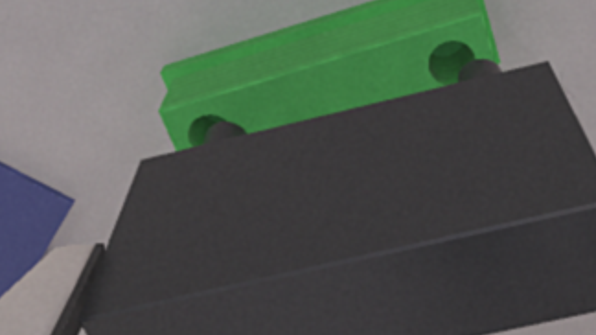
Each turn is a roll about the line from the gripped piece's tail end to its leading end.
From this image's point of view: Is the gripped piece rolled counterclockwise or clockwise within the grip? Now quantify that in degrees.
Counterclockwise, 15°
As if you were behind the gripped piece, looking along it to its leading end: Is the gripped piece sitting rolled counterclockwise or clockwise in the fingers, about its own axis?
Counterclockwise
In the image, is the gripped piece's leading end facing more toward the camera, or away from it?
Away
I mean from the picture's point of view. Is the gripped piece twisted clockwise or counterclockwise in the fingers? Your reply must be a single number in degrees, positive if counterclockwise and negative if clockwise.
15
